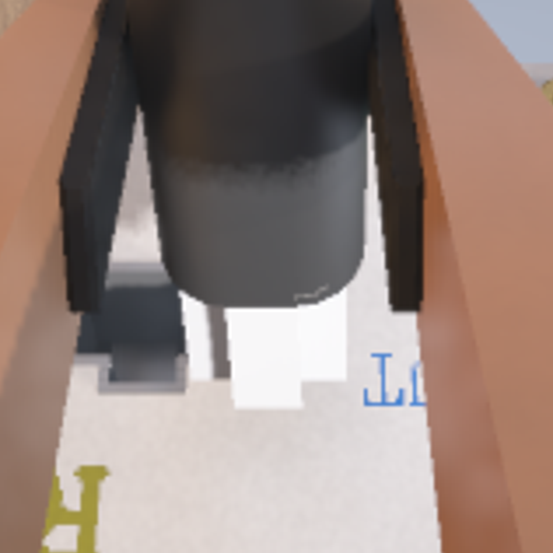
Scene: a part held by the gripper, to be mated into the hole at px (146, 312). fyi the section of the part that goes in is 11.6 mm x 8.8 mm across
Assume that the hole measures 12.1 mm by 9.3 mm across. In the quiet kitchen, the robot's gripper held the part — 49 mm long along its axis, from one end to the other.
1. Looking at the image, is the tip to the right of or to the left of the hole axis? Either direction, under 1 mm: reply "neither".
Right
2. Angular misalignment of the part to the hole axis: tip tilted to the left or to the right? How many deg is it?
Left, 1°
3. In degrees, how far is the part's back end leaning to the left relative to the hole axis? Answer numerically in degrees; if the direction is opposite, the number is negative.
-1
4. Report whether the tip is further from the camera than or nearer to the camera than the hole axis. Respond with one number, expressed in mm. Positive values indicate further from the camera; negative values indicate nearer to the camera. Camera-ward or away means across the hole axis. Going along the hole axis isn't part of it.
-6.3
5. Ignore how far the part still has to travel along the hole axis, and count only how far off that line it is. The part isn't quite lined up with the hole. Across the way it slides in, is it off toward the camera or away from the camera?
toward
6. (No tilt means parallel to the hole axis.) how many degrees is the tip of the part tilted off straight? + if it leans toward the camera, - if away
+8°
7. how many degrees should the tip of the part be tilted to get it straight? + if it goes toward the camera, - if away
-8°
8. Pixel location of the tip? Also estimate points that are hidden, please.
(268, 339)
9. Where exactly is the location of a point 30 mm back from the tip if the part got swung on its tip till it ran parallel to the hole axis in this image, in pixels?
(257, 147)
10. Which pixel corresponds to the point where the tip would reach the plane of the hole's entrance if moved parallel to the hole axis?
(270, 369)
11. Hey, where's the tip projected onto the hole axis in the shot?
(140, 281)
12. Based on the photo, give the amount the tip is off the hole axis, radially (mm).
11.2 mm
